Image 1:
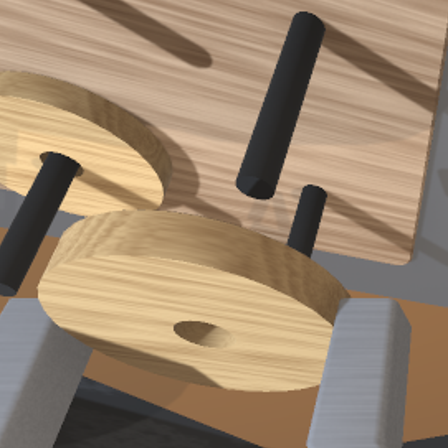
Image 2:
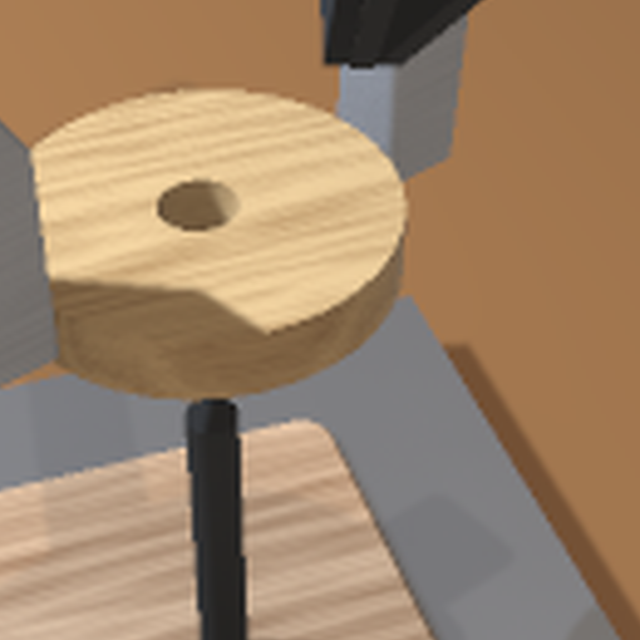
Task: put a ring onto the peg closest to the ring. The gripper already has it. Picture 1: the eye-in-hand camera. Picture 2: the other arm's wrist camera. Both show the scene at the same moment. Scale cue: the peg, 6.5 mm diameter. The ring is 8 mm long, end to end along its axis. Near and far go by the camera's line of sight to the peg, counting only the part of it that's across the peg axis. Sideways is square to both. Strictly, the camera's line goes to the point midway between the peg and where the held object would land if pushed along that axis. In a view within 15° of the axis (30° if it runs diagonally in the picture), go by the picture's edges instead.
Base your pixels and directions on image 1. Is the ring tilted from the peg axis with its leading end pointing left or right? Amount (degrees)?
0 deg

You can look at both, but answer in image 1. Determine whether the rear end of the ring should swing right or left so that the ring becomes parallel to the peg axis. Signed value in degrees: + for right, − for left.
0
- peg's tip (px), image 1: (255, 188)
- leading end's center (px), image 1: (219, 292)
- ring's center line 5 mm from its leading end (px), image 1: (210, 318)
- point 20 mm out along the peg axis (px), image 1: (224, 278)
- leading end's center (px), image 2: (202, 265)
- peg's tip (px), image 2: (211, 415)
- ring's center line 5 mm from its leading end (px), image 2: (199, 228)
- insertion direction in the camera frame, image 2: [0.05, 0.73, 0.68]
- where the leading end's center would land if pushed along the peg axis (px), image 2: (210, 415)
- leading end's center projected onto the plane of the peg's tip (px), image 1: (254, 188)
